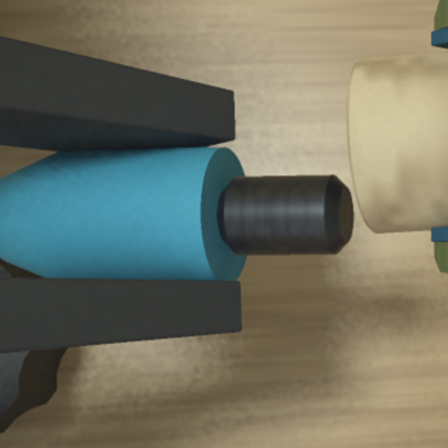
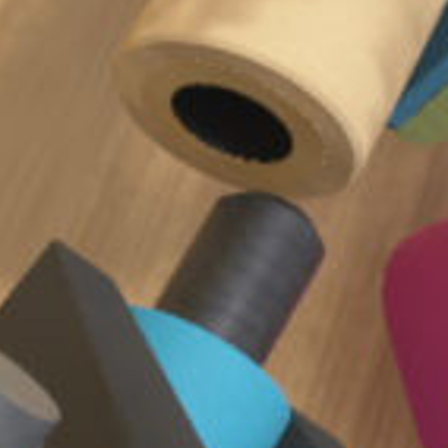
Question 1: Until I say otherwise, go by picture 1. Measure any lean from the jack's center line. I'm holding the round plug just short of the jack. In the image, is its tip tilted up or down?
Down

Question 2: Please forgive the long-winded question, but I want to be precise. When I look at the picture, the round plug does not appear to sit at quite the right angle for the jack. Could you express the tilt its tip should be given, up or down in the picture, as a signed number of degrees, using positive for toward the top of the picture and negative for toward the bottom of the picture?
+2.8°

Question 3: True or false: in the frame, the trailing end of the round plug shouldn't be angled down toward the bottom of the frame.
False

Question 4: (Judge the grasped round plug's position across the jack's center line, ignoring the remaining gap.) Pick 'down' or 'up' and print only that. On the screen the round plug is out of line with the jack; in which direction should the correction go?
up

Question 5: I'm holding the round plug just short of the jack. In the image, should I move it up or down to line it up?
up
